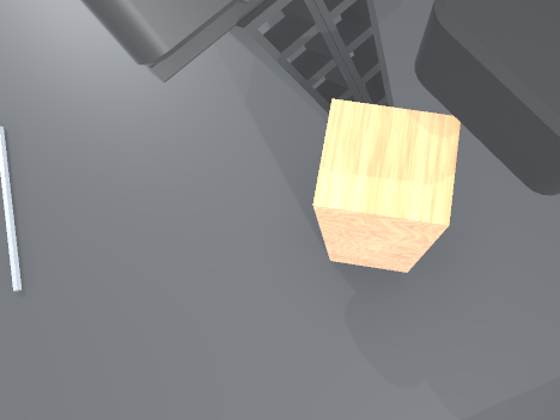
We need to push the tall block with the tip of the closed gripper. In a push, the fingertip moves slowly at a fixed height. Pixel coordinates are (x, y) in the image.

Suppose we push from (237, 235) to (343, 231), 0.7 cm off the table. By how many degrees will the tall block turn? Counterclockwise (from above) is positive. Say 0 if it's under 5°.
0
